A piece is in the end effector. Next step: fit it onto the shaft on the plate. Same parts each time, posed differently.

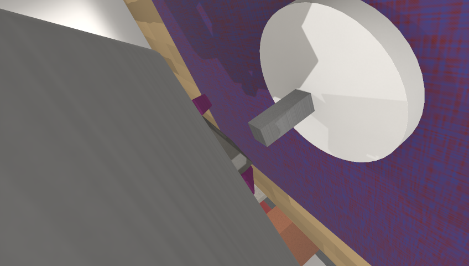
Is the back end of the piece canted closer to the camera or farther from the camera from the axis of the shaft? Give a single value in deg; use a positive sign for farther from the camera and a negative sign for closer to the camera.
14.9
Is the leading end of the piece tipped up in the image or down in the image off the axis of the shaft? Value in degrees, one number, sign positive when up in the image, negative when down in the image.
12.8
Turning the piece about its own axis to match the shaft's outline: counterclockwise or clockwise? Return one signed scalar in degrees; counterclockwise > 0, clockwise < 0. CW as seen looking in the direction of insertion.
-6.2
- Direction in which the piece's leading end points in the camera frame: [0.67, -0.75, -0.02]
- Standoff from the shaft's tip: 17.2 mm

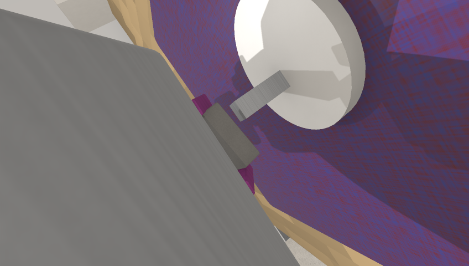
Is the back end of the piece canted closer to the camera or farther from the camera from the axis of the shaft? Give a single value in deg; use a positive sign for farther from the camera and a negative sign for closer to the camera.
-8.7
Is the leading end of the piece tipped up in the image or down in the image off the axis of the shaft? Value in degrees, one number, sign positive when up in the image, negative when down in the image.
4.0
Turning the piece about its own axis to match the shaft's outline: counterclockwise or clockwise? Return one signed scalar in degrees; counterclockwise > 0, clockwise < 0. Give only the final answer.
-3.3
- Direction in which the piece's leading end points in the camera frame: [0.69, -0.60, 0.41]
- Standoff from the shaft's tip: 16.3 mm

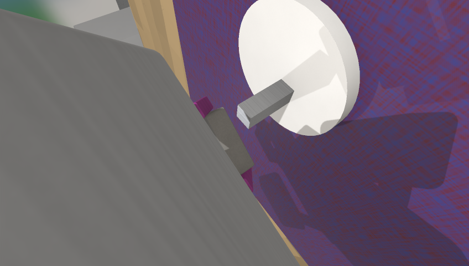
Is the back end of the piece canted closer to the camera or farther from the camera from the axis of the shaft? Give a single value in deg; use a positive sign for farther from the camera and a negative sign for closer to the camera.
-0.2
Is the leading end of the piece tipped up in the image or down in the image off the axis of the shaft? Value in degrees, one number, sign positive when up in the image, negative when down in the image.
-0.5
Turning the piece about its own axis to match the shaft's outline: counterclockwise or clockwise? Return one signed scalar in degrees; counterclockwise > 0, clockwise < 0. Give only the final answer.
33.6
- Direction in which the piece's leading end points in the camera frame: [0.80, -0.50, 0.34]
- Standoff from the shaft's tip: 19.5 mm

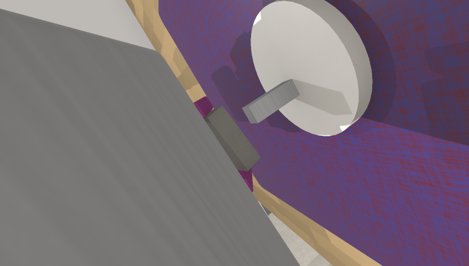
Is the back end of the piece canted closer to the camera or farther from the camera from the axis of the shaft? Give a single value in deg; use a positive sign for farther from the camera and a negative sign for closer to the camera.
-10.4
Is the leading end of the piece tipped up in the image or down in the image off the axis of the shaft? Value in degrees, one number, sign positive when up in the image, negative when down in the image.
8.3
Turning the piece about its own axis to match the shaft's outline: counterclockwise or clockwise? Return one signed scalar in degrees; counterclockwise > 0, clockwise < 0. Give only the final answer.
0.0
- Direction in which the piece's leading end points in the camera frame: [0.67, -0.62, 0.41]
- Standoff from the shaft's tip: 26.1 mm

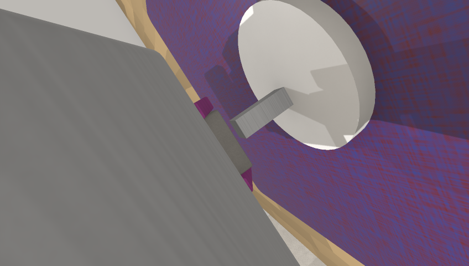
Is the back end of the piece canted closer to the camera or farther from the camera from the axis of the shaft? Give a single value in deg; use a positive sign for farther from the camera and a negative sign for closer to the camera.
0.0
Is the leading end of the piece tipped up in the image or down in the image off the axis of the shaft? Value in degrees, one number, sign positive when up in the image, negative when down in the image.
0.0
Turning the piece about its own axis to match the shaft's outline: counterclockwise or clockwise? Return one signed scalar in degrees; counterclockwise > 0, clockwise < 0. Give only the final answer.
0.0
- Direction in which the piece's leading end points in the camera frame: [0.79, -0.56, 0.24]
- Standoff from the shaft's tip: 9.3 mm

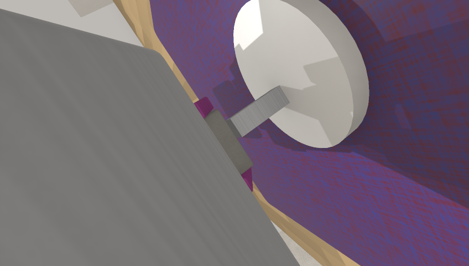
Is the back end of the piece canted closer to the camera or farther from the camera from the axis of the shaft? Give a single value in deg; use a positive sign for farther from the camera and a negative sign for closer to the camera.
-1.0
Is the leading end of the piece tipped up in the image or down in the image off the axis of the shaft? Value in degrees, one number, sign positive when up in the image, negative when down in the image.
0.7
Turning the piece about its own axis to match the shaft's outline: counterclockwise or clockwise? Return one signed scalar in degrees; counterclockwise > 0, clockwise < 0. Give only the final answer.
4.7
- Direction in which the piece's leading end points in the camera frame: [0.78, -0.57, 0.25]
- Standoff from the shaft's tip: 7.0 mm
